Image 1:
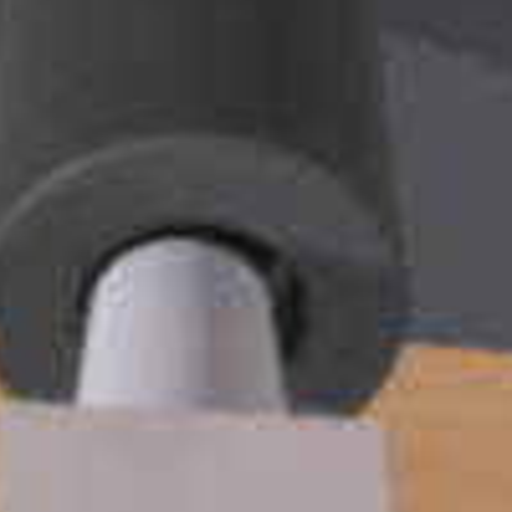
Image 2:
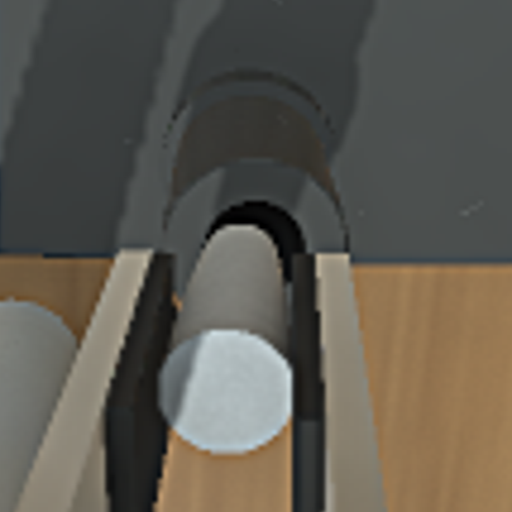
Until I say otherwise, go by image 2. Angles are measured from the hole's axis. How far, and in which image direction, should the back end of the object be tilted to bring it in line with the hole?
2.4° to the right
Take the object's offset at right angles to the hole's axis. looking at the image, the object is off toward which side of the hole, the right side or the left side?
the left side
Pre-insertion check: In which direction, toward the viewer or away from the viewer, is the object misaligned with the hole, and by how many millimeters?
Away from the viewer, 1 mm
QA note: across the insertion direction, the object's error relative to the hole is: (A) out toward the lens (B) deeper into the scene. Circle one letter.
B
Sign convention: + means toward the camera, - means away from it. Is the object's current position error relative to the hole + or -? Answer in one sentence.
The error is -.
